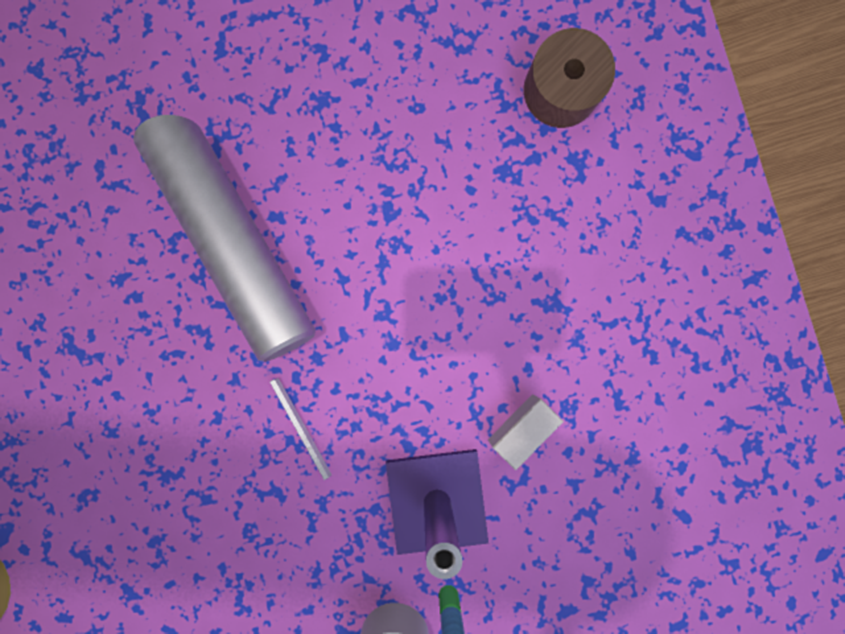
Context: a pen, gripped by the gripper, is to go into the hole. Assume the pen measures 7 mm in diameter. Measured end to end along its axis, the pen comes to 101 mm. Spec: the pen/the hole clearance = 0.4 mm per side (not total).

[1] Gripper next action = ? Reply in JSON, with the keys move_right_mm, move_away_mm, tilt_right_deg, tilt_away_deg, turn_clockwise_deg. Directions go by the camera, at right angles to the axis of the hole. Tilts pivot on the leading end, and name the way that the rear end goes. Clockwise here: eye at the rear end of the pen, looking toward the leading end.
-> {"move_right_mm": 0.0, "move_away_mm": 0.0, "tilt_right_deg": 0, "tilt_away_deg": 0, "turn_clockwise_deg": 0}
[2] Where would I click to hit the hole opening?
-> (444, 560)
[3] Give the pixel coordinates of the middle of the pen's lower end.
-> (448, 592)
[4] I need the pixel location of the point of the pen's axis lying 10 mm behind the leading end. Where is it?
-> (451, 617)
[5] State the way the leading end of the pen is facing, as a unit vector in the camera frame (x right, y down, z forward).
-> [0.00, 0.00, 1.00]
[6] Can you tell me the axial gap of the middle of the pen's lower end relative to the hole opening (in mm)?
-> 16.0
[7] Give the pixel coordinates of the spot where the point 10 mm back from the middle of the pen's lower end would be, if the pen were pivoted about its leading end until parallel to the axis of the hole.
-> (451, 617)
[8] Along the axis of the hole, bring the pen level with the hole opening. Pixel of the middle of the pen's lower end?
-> (444, 560)
